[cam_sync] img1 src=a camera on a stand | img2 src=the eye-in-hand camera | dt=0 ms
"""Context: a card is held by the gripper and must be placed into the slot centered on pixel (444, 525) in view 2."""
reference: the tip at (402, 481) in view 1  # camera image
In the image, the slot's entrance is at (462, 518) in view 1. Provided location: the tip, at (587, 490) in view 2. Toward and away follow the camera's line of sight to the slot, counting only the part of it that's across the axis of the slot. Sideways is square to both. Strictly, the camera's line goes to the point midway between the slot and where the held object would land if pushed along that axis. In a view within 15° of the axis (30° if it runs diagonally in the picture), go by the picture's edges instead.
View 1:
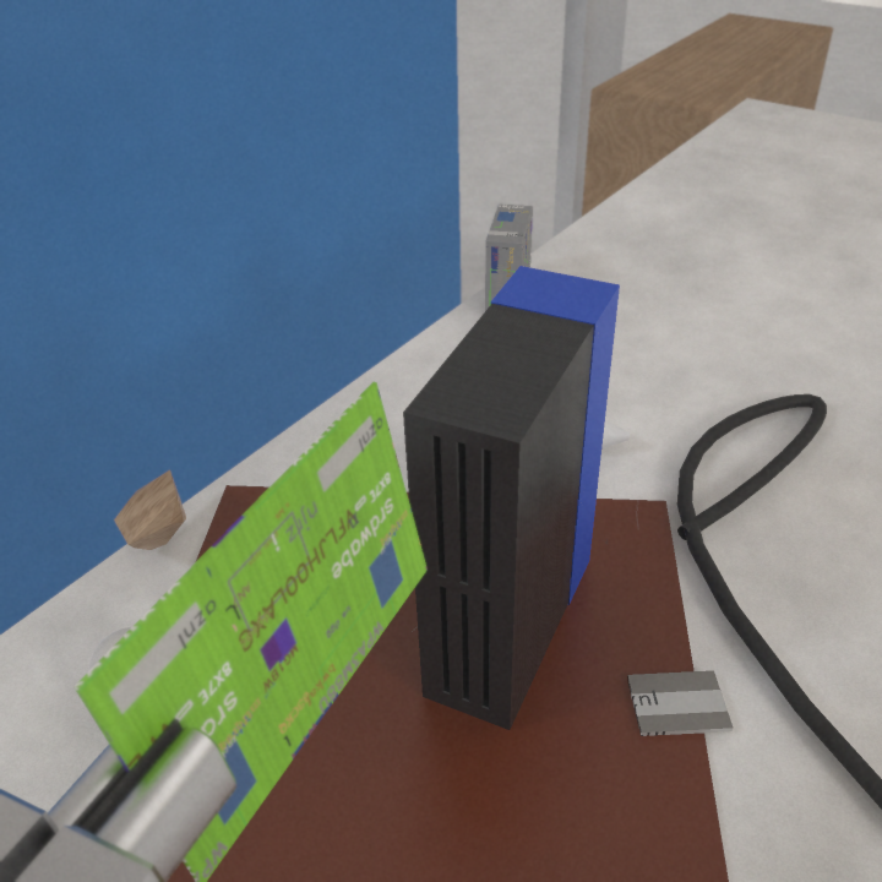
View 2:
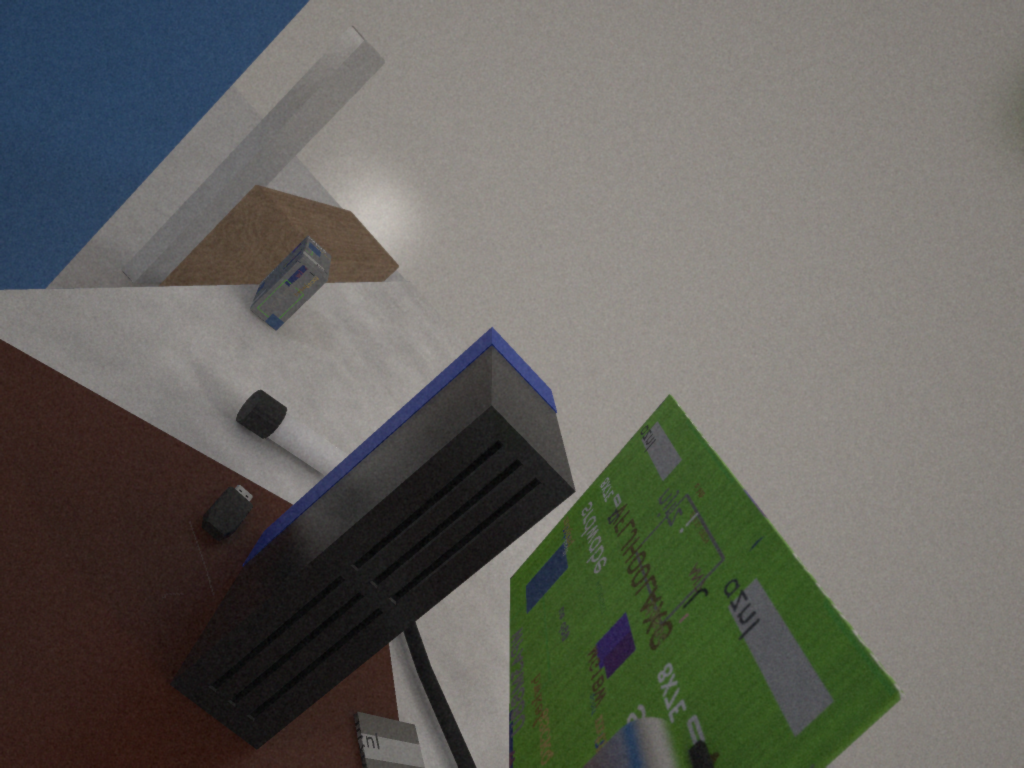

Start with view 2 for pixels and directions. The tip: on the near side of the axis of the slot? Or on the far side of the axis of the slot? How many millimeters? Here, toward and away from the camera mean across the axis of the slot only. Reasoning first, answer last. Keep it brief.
View 2: tip at (587, 490), slot at (444, 525)
View 1: tip at (402, 481), slot at (462, 518)
Let g be the gap along the axis, d the offset away from view 2's camera, and s the offset to the right in view 2
s ≈ 34.8 mm
In view 2 it looks -10.7 mm out along the axis: 0.5 g + 0.85 d - 0.16 s = -10.7
In view 1 it looks 0.4 mm out along the axis: 0.76 g + 0.19 d - 0.63 s = 0.4
Solving: g = 36.2 mm, d = -27.3 mm
So: Near side, 27.3 mm

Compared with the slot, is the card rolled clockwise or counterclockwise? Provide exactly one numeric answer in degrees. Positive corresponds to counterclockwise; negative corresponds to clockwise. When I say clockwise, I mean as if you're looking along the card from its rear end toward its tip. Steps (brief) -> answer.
Across its tip, its midline runs from (515, 574) to (666, 399)
Matched to the slot, that would run from (499, 562) to (682, 414)
So it's rolled about 11° counterclockwise
So: 11

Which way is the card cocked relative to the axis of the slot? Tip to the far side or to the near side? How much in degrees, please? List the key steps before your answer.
If it were straight, the card would be seen about 28° from end-on
It's seen about 26° from end-on
Its rear end leans 28 - 26 = 2° to the near side, so its tip points to the far side
So: Far side, 2°
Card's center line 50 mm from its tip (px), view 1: (273, 639)
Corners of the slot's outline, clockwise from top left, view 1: (457, 444), (464, 446), (466, 583), (460, 581)
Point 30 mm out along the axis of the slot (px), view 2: (436, 589)
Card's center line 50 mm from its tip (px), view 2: (625, 639)
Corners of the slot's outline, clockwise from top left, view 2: (372, 581), (515, 461), (520, 466), (377, 585)
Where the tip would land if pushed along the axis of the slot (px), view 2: (569, 429)
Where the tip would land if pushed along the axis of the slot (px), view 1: (466, 396)
